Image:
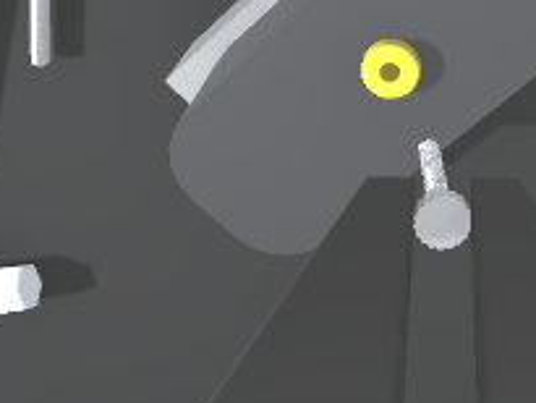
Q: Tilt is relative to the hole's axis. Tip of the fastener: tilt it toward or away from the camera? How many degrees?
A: Toward, 6°
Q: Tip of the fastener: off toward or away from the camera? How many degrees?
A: Away, 6°
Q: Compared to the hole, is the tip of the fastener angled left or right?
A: Left.
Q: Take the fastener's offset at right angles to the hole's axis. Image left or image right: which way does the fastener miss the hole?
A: Image right
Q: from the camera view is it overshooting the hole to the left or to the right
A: to the right
